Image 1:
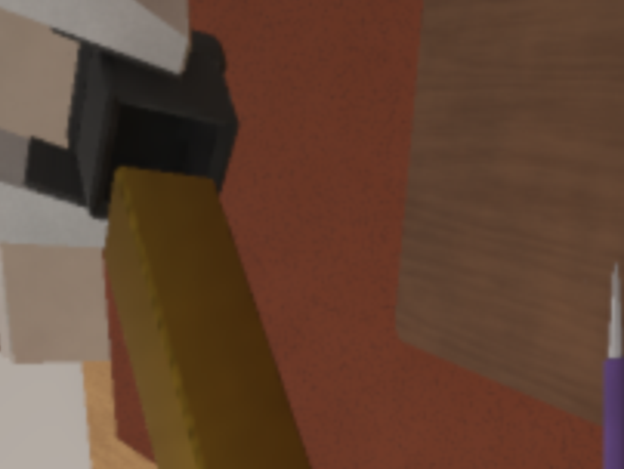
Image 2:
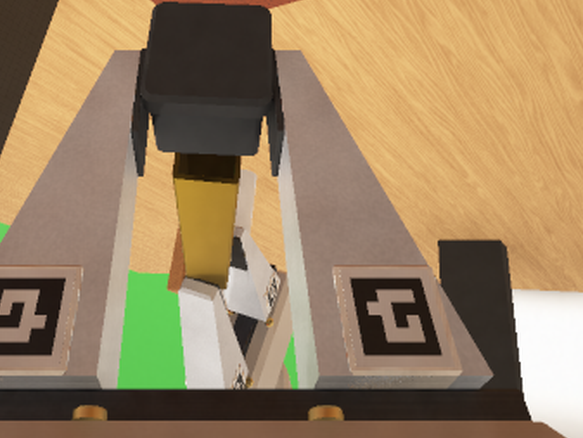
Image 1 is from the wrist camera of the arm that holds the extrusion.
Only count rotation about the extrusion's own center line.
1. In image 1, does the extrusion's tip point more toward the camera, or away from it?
Away

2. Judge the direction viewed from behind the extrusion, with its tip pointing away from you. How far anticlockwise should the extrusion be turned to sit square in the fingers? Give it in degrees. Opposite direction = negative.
19

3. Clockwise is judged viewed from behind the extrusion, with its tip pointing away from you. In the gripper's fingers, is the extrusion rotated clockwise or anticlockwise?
Clockwise

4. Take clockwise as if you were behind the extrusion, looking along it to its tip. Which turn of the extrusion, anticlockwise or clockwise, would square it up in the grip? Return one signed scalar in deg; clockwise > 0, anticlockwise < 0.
-19
